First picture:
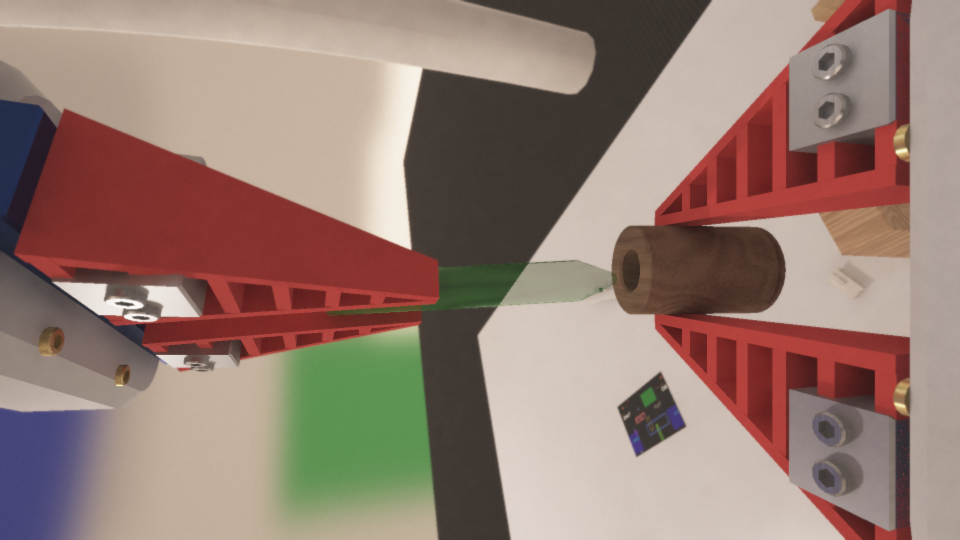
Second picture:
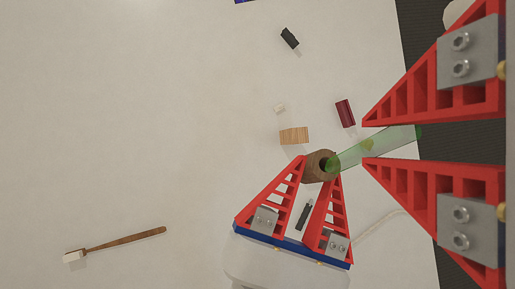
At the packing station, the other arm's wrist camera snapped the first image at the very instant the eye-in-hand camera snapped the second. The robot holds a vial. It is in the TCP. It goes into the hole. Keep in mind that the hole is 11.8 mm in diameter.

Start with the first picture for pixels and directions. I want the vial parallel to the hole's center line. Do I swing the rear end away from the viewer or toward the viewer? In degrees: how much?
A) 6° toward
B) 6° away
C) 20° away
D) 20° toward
A
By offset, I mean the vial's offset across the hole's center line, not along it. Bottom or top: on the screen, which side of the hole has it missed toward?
bottom
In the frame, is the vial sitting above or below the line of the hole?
Below
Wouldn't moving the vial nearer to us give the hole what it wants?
No
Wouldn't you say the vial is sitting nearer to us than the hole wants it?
Yes
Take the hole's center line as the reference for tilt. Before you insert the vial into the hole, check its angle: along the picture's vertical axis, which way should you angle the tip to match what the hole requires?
Down
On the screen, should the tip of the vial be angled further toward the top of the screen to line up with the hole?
No
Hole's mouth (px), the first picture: (629, 269)
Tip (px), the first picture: (615, 278)
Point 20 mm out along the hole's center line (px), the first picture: (560, 269)
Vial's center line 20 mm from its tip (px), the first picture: (540, 282)
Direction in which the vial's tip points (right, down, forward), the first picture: [1.00, -0.06, 0.01]
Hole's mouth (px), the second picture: (326, 164)
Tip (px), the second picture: (326, 169)
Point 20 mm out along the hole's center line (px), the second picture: (341, 160)
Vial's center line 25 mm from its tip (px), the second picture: (345, 160)
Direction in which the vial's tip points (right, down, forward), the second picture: [-0.22, 0.33, 0.92]
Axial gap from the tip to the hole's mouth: 6.5 mm
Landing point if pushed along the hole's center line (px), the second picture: (322, 170)
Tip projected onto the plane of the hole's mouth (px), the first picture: (638, 278)
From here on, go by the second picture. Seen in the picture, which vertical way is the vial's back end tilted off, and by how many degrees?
Up, 7°
